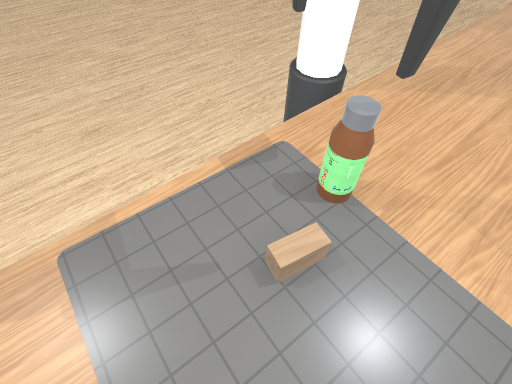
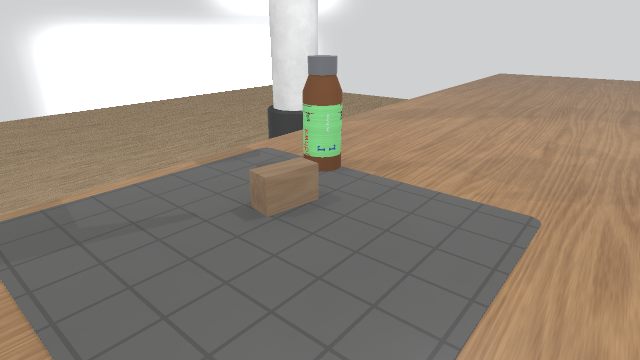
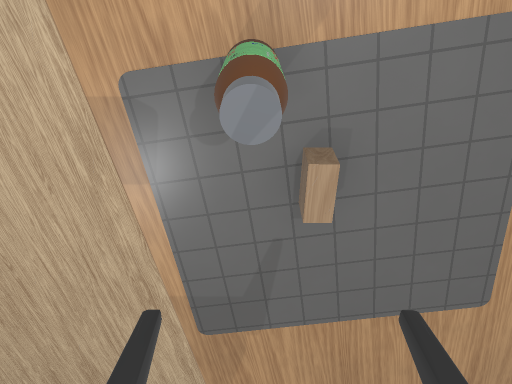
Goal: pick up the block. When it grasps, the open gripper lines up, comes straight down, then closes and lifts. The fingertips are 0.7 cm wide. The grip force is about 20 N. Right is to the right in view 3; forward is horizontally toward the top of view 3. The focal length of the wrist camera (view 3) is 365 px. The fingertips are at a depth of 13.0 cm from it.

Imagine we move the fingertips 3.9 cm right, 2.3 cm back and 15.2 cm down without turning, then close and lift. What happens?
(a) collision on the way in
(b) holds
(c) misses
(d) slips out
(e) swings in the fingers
b

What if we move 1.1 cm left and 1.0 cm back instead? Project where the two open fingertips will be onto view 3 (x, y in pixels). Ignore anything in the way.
(133, 335) and (363, 335)

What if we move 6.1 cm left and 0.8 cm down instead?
(3, 298) and (230, 298)

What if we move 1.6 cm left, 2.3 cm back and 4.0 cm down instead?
(152, 283) and (327, 284)

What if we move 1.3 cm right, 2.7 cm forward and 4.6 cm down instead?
(207, 186) and (403, 186)

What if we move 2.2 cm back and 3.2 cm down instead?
(182, 293) and (366, 293)
